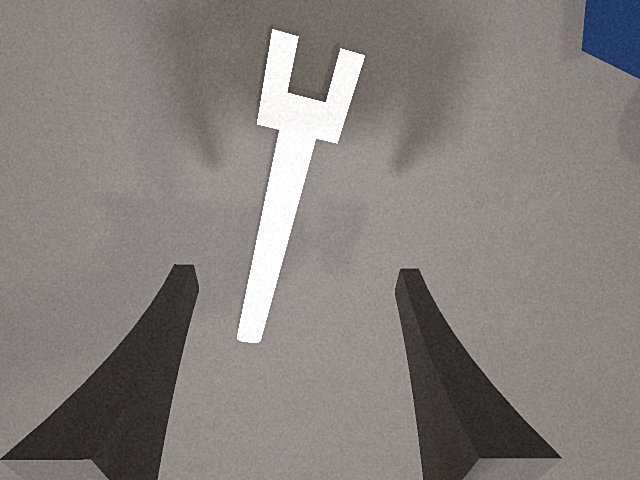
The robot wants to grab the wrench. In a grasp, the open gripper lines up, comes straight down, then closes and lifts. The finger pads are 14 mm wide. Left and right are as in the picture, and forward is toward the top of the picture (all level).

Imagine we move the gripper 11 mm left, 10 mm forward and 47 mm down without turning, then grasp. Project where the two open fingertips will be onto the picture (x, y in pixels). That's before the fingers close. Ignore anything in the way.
[191, 184] and [358, 188]

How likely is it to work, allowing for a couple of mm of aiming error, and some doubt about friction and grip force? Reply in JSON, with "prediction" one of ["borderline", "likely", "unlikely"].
{"prediction": "likely"}
